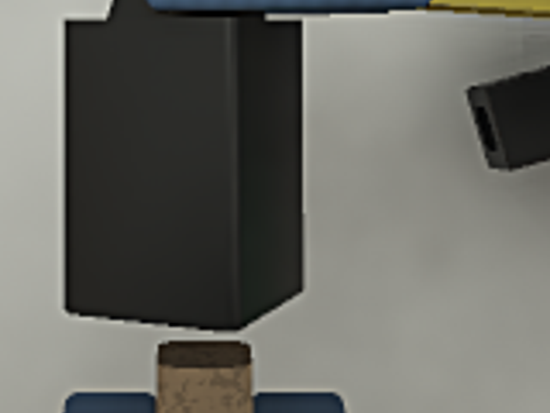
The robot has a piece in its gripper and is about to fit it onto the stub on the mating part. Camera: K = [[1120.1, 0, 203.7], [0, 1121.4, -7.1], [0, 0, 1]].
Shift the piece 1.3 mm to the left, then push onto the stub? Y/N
No. That move goes the wrong way. Roll the piece 25° anticlockwise, as seen from its tail end. Move the piece 1.3 mm to the right. Then guide it straight on.
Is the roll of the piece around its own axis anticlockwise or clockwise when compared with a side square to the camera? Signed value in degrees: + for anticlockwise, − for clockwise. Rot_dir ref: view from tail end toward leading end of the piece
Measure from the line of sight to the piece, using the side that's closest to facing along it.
-25
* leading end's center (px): [188, 302]
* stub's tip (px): [204, 353]
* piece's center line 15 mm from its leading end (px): [187, 121]
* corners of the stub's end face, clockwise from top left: [159, 340], [249, 340], [253, 367], [155, 367]
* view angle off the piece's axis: 77°
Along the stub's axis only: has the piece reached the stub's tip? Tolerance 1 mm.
no
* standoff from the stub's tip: 4.2 mm
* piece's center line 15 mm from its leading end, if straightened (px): [188, 121]
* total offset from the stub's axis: 1.3 mm
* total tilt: 0°
